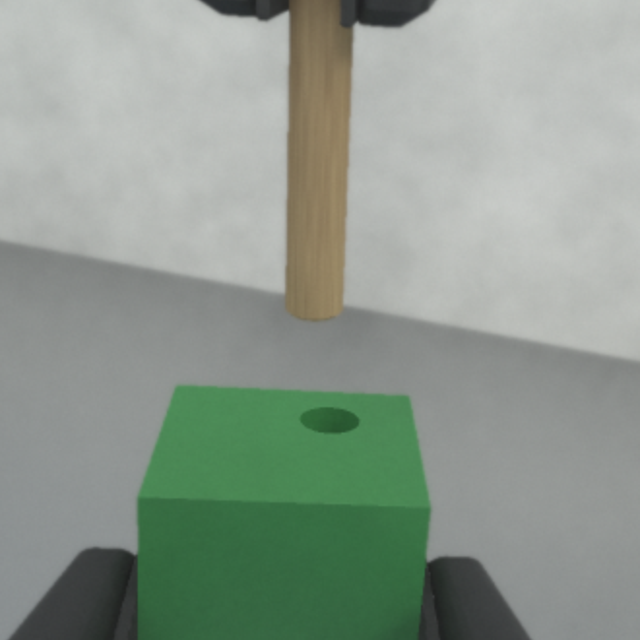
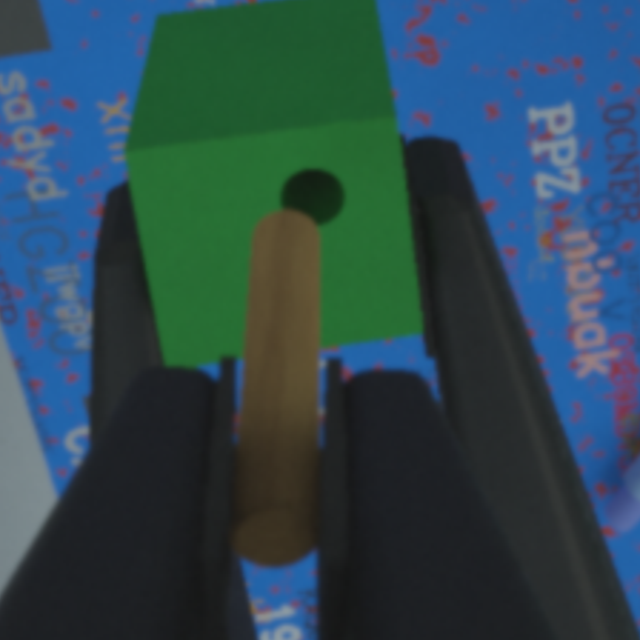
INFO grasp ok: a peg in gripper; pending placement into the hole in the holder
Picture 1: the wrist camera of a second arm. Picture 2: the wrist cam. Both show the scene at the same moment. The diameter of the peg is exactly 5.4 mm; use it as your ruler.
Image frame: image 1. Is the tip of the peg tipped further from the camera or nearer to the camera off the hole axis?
Further

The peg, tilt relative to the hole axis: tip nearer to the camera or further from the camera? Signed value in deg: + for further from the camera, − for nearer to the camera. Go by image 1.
3

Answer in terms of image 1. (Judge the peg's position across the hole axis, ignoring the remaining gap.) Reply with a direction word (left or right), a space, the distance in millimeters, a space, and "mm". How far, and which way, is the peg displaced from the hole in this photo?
left 2.1 mm

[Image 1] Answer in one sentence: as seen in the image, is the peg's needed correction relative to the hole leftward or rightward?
Its needed correction is rightward.

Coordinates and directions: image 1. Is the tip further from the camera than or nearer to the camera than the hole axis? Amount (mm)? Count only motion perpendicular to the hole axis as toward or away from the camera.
Further, 1.8 mm

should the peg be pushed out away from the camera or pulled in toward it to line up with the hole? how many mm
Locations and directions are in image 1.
pulled in toward the camera, 1.8 mm

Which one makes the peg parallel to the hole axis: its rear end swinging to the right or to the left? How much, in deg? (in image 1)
Right, 2°

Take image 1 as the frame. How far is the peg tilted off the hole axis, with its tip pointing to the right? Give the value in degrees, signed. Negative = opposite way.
2
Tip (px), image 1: (313, 311)
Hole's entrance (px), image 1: (329, 420)
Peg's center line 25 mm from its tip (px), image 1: (321, 38)
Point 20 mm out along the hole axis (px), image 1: (343, 216)
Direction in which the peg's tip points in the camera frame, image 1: [-0.06, 0.92, 0.39]
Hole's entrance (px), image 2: (312, 197)
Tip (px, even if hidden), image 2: (286, 236)
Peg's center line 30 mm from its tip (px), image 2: (276, 487)
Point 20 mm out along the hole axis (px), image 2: (317, 315)
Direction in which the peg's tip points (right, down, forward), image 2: [-0.09, -0.41, 0.91]
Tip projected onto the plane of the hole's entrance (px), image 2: (286, 181)
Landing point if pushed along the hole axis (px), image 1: (308, 410)
